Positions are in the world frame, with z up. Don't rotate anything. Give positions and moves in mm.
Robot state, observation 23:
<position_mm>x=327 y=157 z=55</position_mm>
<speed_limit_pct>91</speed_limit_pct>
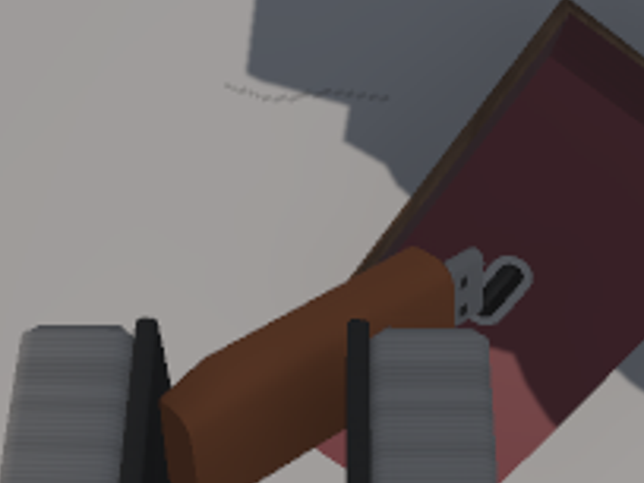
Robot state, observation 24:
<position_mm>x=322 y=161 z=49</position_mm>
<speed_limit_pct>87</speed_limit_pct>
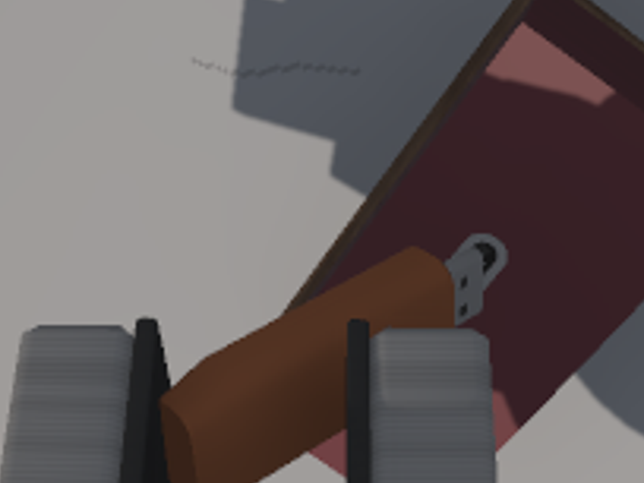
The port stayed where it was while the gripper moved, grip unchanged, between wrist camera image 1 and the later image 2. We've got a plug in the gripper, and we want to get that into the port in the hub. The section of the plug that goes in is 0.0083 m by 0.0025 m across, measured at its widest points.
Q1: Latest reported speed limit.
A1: 87%
